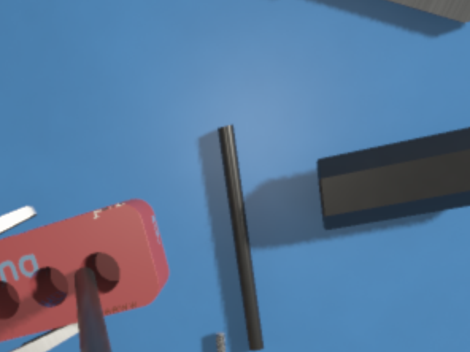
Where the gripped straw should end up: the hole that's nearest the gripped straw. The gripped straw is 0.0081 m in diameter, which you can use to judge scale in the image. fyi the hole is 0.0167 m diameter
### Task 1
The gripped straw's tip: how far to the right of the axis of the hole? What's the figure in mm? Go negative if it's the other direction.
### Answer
-5.8
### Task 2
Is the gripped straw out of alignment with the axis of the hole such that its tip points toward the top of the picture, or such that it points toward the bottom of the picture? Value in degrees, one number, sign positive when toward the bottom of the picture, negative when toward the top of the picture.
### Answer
-2
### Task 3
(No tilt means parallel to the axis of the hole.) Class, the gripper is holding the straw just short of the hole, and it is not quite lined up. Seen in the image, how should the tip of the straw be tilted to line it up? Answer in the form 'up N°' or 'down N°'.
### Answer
down 2°
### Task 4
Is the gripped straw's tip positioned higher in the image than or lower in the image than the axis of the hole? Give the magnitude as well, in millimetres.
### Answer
Lower, 1.5 mm
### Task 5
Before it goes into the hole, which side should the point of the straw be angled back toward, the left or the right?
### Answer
It should be angled back toward the right.
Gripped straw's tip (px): (84, 277)
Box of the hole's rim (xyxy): [79, 252, 120, 294]
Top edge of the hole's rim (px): (99, 252)
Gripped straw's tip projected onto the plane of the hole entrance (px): (85, 276)
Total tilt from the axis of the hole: 16°
